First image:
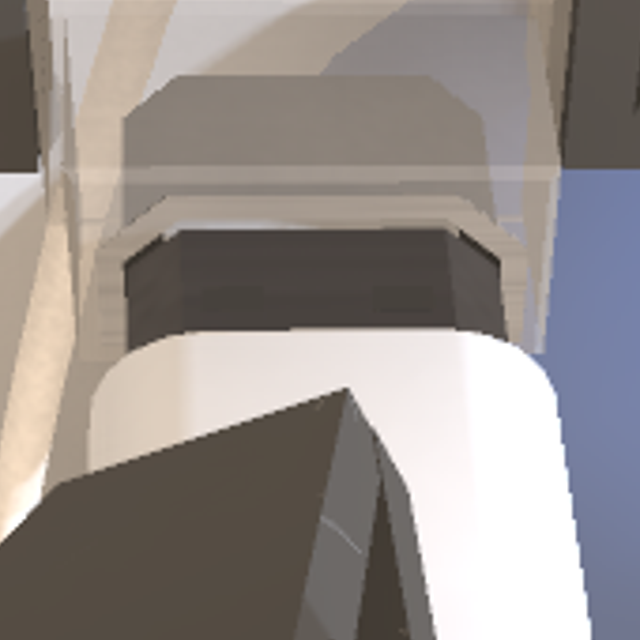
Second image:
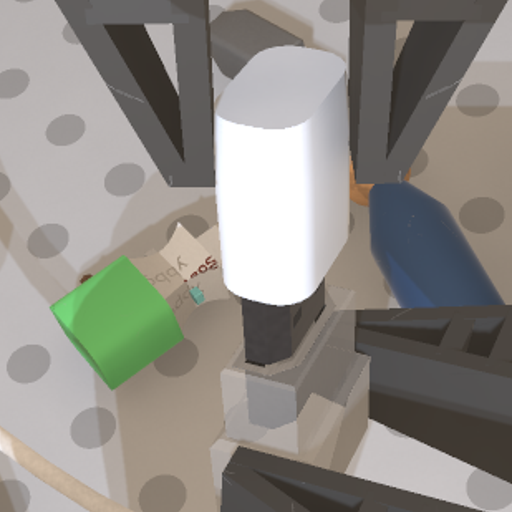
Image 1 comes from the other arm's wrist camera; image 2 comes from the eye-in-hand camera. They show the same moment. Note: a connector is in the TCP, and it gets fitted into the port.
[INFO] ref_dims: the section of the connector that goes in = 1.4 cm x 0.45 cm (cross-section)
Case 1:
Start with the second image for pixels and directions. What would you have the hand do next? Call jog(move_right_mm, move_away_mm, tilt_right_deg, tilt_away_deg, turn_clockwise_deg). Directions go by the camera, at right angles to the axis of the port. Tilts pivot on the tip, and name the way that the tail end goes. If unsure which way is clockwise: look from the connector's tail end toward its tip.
jog(0.0, 0.0, 0, 0, 0)
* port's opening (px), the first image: (313, 271)
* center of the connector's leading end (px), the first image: (313, 274)
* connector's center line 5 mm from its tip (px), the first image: (318, 361)
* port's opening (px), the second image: (290, 327)
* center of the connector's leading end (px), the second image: (289, 326)
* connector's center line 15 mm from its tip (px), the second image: (285, 209)
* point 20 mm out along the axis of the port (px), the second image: (283, 166)
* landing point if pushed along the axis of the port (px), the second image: (289, 327)
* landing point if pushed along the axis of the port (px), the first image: (312, 272)
